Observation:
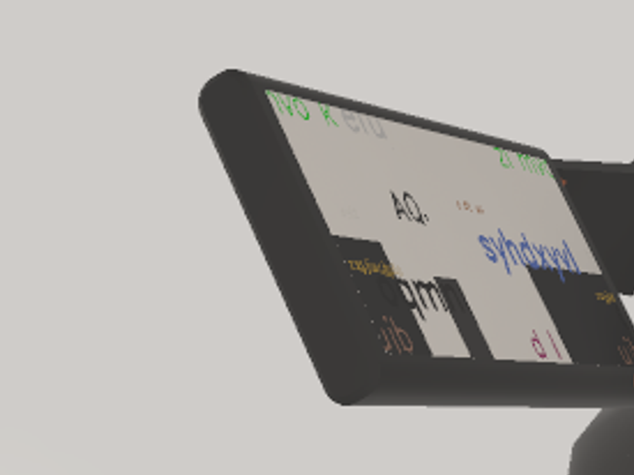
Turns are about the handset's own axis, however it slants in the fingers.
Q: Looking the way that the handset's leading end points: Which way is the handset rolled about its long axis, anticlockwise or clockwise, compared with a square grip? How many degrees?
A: 31.3° anticlockwise
